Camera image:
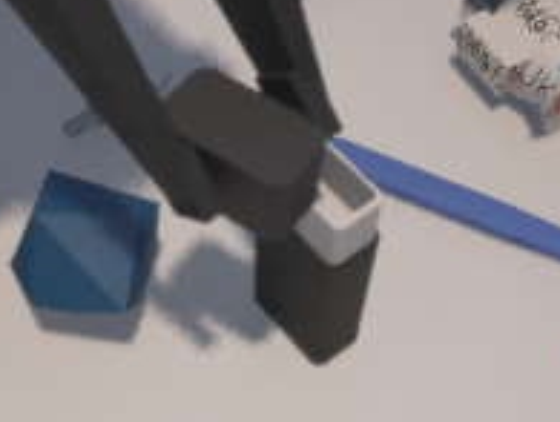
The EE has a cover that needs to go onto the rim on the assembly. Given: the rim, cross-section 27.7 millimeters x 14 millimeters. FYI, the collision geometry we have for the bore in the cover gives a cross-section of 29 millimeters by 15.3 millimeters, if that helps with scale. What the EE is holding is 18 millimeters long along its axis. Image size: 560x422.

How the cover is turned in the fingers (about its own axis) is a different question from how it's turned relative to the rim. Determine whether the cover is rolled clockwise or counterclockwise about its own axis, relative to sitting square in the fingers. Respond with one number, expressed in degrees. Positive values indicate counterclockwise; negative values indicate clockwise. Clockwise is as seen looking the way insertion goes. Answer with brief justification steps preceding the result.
Across its lower end, its midline runs from [178, 148] to [301, 219]
Square in the fingers, that would run from [193, 137] to [286, 232]
So it's rolled about 17° counterclockwise
Final answer: +17

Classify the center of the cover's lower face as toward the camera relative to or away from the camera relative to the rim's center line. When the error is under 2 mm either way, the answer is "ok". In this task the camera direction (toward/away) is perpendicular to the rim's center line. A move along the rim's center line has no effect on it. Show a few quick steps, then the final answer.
Lower end at [238, 183], rim at [320, 173]
Gap along the axis ≈ 0.9 mm
Pushed straight on, it lands at [238, 185]
Its miss has a component of 15.2 px toward the camera
Scale that way ≈ 3.76 px/mm
Offset = 15.2 / 3.76 = 4.0 mm
Final answer: toward

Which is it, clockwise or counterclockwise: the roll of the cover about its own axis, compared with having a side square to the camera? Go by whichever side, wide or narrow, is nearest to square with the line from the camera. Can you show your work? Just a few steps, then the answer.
Across its lower end, its midline runs from [178, 148] to [301, 219]
Square to the camera, that would run from [163, 179] to [313, 187]
So it's rolled about 33° clockwise
Final answer: clockwise

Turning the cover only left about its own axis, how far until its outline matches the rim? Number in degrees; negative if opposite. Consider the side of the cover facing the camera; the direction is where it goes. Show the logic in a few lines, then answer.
Across its lower end, its midline runs from [178, 148] to [301, 219]
Matched to the rim, that would run from [193, 137] to [286, 232]
So it's rolled about 17° right
Final answer: +17
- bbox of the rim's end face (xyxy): [255, 119, 387, 232]
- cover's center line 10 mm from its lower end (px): [239, 152]
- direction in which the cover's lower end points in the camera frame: [-0.05, 0.49, 0.87]
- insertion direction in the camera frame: [-0.01, 0.46, 0.89]
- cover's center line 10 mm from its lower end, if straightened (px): [237, 154]
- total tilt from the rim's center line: 3°
